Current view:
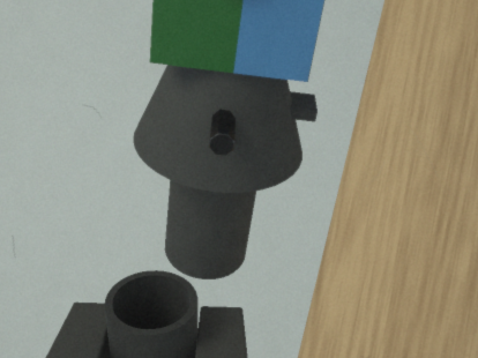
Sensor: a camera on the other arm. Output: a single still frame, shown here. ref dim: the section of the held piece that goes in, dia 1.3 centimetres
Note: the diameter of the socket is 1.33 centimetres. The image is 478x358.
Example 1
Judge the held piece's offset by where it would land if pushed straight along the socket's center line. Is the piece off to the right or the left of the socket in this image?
The right
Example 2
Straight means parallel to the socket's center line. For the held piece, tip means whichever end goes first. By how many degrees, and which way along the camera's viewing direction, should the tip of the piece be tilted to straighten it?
1.8° toward the camera
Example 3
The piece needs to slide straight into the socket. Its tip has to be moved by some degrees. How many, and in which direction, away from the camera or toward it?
1.8 degrees, toward the camera.
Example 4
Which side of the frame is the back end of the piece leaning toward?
Right
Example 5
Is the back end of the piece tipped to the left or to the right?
right
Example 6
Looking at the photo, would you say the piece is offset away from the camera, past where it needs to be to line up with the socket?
No
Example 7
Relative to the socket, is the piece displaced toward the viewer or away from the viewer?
Toward the viewer
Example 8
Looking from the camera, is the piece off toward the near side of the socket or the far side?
Near side
